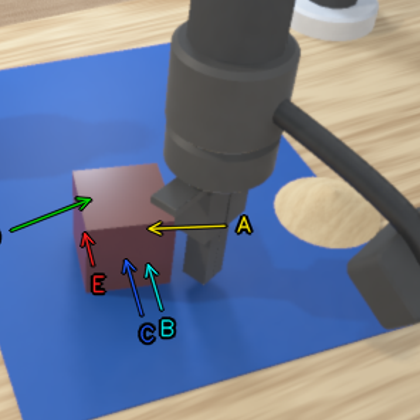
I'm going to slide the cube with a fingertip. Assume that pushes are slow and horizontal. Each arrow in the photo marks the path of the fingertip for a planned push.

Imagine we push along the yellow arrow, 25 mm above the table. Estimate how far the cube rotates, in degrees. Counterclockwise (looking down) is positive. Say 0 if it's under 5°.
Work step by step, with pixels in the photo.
The push goes from [225, 225] to [149, 228].
In the photo, it goes mostly left.
The center of mass is at [121, 227].
The push's line passes through the center of mass.
Pushing left, through the center of mass, slides it with almost no turn.
Answer: 0
